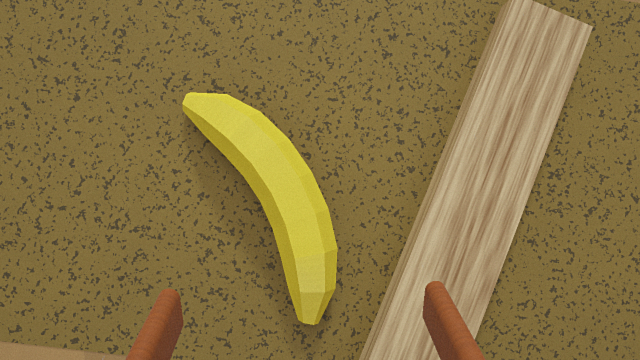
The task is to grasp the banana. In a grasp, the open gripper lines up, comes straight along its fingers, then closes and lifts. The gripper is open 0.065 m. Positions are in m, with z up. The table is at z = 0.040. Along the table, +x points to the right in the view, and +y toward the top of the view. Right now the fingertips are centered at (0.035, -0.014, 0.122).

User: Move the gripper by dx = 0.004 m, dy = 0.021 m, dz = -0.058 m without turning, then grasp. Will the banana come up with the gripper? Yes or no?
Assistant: No
